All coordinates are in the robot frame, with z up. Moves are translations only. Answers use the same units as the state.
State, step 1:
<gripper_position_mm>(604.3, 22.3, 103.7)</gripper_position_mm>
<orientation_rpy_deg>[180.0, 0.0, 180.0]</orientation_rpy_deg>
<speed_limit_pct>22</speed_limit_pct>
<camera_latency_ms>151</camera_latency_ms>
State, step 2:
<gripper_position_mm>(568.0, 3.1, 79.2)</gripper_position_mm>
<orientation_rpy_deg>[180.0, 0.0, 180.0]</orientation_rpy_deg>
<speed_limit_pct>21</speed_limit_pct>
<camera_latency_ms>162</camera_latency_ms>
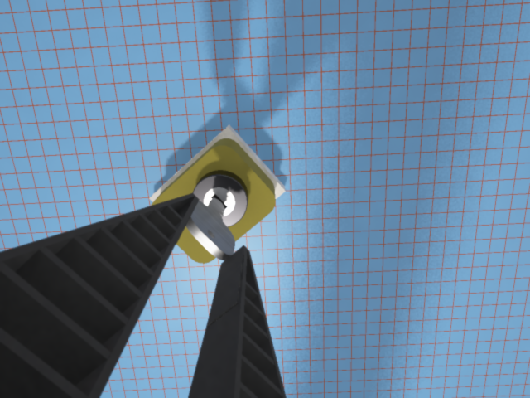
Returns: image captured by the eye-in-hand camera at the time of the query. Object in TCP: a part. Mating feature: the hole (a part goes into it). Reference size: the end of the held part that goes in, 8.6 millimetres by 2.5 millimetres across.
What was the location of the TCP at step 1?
(604.3, 22.3, 103.7)
